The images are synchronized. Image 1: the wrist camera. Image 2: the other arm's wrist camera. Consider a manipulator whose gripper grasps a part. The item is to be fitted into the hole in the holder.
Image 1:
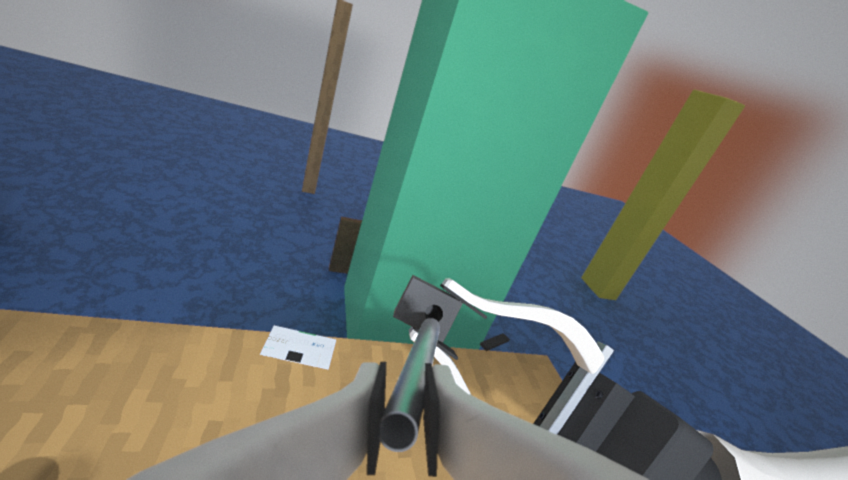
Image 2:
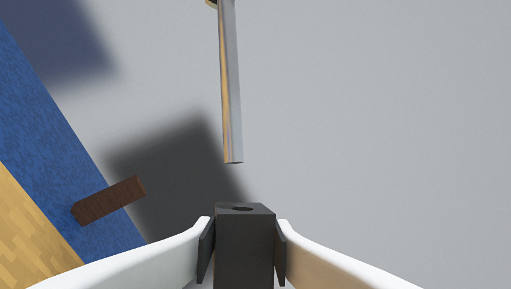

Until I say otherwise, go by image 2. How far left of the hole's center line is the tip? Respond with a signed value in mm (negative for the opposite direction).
5.0

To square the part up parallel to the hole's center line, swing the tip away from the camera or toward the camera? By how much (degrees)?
Away, 5°

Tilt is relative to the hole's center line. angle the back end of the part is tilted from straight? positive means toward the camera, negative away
-5°
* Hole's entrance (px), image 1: (434, 313)
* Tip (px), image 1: (430, 327)
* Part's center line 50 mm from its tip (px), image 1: (422, 354)
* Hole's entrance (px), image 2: (242, 208)
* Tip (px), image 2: (234, 162)
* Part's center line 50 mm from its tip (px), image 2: (229, 68)
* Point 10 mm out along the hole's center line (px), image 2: (243, 187)
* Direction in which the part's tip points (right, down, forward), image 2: [0.06, 0.98, -0.17]
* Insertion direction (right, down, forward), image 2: [-0.04, 0.99, -0.09]
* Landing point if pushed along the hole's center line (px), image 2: (232, 208)
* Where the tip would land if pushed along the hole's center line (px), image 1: (428, 320)

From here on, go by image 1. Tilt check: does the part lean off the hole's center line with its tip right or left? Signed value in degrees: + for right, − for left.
7

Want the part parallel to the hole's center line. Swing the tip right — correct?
No
